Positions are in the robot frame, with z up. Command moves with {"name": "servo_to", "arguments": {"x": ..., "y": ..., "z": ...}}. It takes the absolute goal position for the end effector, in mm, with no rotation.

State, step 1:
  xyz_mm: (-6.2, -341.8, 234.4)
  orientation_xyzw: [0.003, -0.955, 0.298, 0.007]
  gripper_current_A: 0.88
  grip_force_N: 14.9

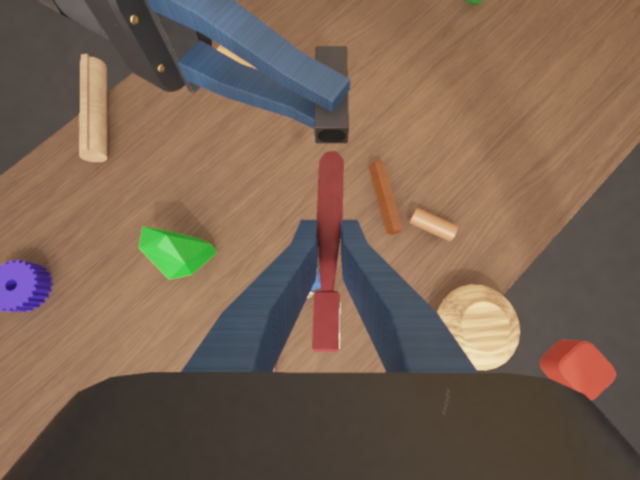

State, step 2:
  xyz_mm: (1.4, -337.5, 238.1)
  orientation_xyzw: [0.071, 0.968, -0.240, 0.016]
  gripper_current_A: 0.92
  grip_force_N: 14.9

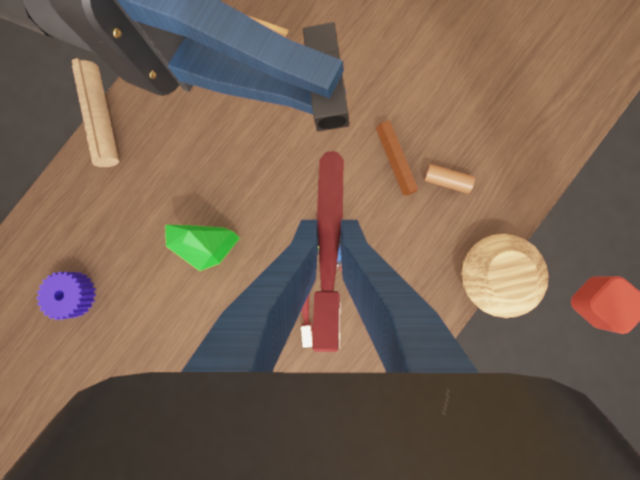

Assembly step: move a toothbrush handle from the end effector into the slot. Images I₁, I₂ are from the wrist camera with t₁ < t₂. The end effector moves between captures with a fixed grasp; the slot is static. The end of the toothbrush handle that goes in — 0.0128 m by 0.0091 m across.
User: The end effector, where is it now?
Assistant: (1.4, -337.5, 238.1)
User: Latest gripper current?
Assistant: 0.92 A
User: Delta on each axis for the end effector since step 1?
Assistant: (7.6, 4.3, 3.7)
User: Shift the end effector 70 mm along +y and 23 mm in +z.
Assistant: {"name": "servo_to", "arguments": {"x": 1.4, "y": -267.5, "z": 261.1}}
